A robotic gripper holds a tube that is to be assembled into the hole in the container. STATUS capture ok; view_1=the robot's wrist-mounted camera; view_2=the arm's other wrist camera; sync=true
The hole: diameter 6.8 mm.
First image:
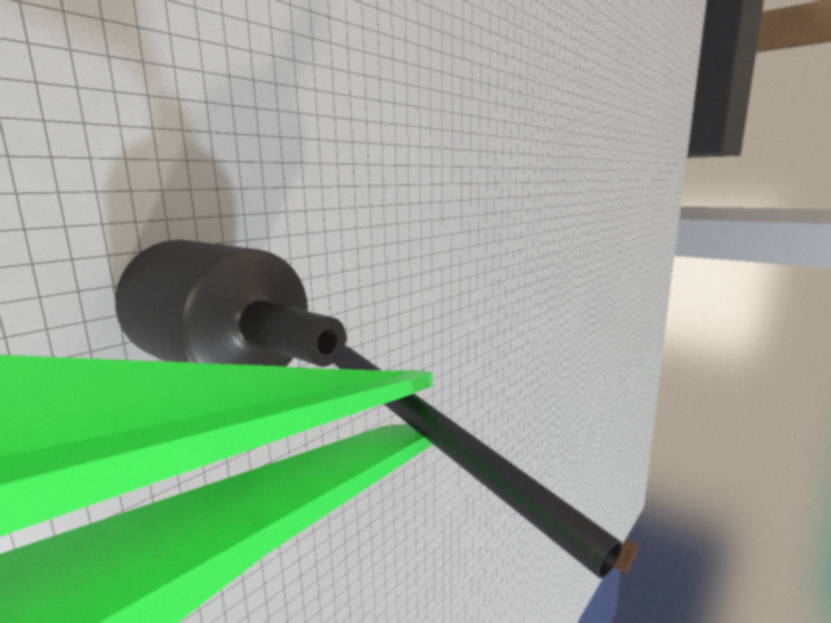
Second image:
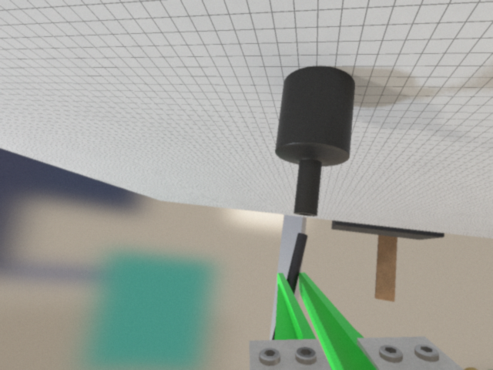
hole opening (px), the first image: (327, 342)
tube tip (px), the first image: (343, 357)
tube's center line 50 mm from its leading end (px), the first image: (493, 470)
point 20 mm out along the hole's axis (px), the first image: (383, 358)
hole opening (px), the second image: (305, 214)
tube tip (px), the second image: (302, 234)
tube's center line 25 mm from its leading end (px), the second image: (291, 280)
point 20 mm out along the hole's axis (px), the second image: (301, 250)
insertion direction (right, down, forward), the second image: [0.14, -0.97, 0.18]
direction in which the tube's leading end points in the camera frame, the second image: [0.29, -0.88, 0.37]
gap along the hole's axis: 11.8 mm
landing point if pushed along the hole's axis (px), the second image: (304, 213)
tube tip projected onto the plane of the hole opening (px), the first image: (311, 347)
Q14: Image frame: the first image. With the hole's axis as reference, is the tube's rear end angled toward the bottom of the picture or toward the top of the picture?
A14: down
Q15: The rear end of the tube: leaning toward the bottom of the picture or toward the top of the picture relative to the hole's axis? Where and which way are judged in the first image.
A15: down
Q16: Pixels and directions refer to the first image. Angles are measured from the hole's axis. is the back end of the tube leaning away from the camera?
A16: no
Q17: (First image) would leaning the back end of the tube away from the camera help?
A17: yes
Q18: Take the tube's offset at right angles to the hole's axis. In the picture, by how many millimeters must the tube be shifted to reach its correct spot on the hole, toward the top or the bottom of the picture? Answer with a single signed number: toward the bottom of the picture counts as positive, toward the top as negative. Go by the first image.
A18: -2.4 mm
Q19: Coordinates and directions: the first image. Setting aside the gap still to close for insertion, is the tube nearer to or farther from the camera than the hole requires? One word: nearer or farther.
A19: nearer
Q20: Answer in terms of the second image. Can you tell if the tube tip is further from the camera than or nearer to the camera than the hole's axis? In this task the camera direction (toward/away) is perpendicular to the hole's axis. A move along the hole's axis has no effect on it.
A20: nearer
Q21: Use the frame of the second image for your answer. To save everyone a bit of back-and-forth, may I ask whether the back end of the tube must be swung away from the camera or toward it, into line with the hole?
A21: Away
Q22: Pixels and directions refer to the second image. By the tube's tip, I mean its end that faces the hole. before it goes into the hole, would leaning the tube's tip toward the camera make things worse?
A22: no
